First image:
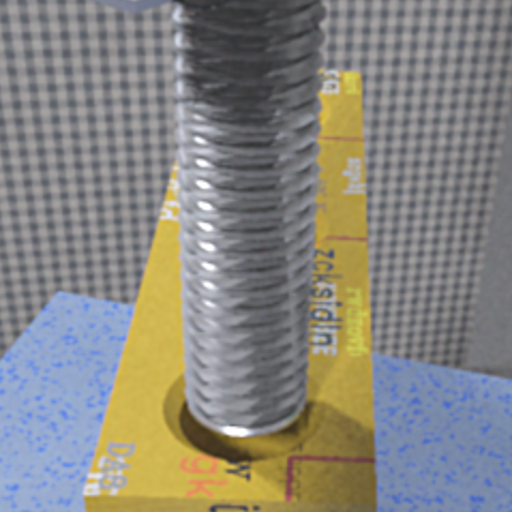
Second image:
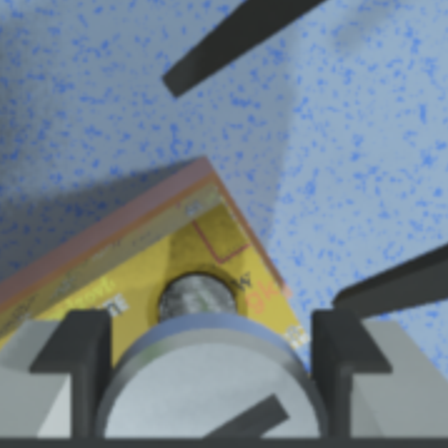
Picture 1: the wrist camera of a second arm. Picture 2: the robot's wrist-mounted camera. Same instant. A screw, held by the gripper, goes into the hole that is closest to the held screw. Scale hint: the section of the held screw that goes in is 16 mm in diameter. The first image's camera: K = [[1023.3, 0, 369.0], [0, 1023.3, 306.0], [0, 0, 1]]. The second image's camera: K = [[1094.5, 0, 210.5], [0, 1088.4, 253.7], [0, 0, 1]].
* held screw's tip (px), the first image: (246, 399)
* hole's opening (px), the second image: (197, 312)
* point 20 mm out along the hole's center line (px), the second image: (199, 332)
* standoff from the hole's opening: 1.2 mm
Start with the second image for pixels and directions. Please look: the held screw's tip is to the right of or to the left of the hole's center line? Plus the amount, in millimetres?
0.0 mm
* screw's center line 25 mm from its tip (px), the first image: (247, 237)
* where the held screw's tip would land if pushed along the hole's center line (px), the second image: (197, 311)
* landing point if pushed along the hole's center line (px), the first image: (246, 406)
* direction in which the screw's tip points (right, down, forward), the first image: [-0.07, 0.81, 0.58]
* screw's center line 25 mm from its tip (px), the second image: (200, 337)
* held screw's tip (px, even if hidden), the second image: (197, 312)
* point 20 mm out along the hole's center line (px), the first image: (245, 280)
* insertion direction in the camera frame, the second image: [-0.04, -0.14, 0.99]
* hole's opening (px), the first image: (245, 404)
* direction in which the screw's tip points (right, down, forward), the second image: [-0.03, -0.14, 0.99]
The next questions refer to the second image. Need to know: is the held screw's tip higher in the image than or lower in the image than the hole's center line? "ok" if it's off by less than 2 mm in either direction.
ok
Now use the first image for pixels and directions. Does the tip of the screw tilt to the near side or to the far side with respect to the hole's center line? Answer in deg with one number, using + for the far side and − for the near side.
0
